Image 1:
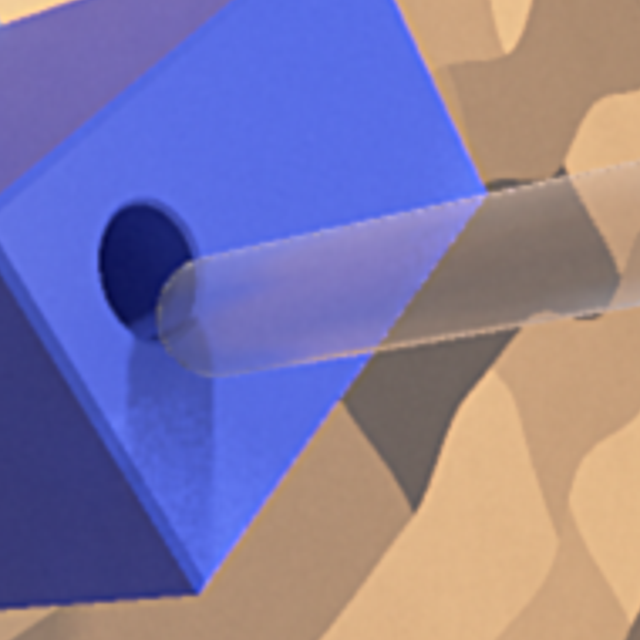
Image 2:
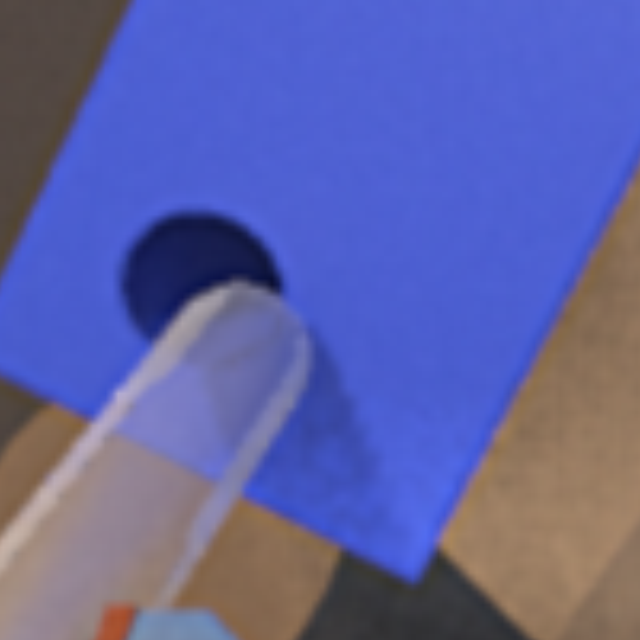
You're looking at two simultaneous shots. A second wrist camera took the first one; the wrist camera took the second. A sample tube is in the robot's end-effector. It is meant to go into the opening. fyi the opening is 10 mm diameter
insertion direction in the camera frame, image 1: [-0.84, 0.18, 0.51]
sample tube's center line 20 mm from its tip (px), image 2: (186, 431)
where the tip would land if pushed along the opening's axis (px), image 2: (253, 336)
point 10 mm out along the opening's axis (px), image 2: (167, 335)
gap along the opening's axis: 0.2 mm
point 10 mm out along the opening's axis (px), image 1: (260, 247)
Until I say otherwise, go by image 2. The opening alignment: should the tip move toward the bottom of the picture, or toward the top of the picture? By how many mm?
2.9 mm up
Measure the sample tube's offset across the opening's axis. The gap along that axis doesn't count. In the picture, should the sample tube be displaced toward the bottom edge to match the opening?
No
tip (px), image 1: (174, 325)
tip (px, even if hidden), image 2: (253, 337)
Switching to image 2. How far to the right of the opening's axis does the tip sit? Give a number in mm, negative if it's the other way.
3.1
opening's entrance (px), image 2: (201, 292)
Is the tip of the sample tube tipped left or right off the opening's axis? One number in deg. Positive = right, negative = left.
0
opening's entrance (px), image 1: (153, 270)
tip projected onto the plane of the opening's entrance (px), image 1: (172, 325)
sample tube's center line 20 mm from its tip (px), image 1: (399, 280)
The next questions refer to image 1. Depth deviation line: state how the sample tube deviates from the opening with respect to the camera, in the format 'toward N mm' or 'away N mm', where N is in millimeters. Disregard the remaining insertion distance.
away 0.9 mm
